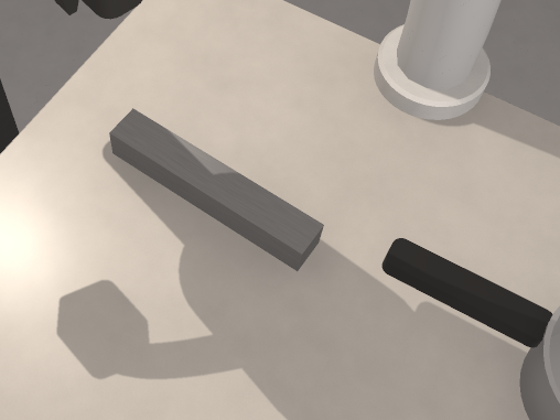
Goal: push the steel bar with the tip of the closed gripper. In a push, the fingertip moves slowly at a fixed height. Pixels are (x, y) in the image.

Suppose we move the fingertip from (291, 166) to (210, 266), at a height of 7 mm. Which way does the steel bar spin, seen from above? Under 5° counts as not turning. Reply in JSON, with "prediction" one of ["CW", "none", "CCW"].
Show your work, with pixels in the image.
In the image, it goes mostly down.
The center of mass is at (212, 187).
The push's line passes right of the center of mass.
Pushing down, right of the center of mass, turns it clockwise.
Answer: {"prediction": "CW"}
